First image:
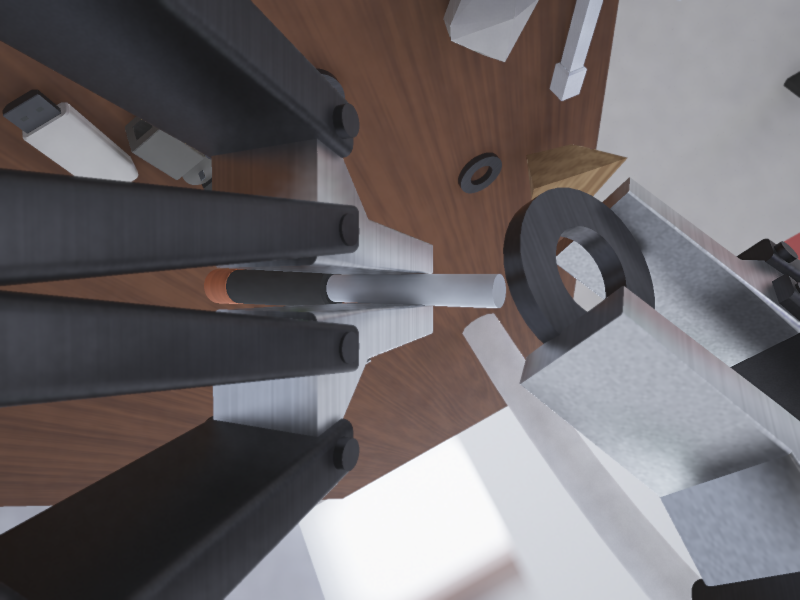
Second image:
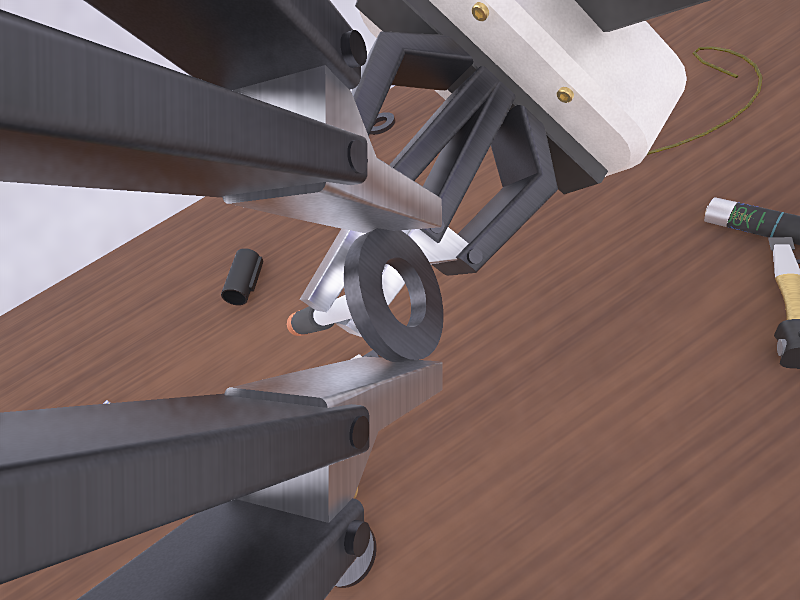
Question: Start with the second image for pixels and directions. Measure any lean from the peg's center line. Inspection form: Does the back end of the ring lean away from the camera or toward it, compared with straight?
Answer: The back end leans 33° away from the camera.
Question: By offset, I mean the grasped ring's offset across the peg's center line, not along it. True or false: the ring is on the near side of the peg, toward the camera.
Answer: False
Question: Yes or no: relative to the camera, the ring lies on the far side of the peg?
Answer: Yes
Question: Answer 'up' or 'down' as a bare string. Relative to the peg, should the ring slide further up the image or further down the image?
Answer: up
